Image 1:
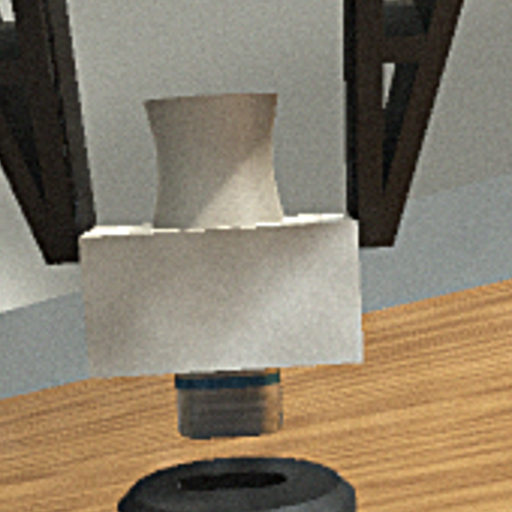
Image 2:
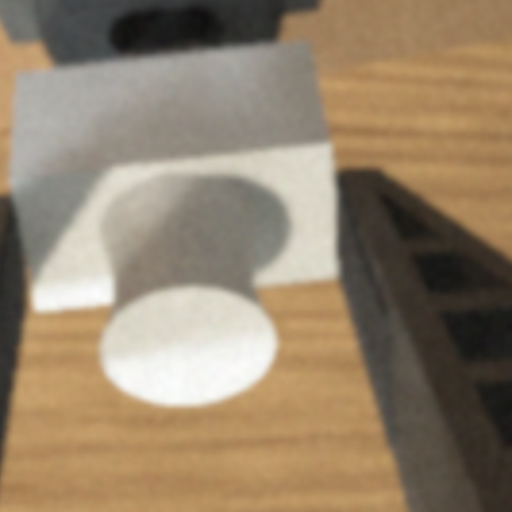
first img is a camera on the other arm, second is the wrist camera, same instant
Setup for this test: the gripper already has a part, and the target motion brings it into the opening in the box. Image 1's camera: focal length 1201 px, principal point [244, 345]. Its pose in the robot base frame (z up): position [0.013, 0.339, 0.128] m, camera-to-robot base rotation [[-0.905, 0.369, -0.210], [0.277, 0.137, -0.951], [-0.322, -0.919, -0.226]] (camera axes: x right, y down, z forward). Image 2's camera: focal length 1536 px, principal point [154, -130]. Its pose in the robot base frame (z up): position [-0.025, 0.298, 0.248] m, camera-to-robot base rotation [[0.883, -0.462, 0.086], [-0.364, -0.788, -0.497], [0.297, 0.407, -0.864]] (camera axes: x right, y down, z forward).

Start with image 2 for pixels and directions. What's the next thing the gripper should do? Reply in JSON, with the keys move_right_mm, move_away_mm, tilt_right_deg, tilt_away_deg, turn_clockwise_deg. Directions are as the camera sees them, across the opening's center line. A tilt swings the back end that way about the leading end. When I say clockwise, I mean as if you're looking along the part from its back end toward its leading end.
{"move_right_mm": 0.2, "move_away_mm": -0.3, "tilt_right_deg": 0, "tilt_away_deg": 0, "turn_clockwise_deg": 0}
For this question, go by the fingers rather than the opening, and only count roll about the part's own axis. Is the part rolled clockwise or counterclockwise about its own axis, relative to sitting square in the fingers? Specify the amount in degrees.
3° counterclockwise
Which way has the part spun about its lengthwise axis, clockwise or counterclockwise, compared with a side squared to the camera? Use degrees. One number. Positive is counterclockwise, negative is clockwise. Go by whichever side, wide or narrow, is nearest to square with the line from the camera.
3
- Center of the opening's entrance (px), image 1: [231, 480]
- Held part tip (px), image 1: [230, 432]
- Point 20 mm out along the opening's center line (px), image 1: [224, 349]
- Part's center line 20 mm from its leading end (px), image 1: [222, 299]
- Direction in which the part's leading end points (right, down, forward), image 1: [0.06, 0.99, 0.15]
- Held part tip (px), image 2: [167, 67]
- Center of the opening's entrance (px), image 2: [166, 32]
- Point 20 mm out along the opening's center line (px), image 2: [173, 126]
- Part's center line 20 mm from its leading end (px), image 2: [174, 167]
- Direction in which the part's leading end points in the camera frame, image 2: [-0.04, -0.52, 0.85]
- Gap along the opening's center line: 7 mm
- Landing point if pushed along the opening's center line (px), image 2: [165, 34]
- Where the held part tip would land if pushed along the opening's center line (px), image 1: [233, 480]
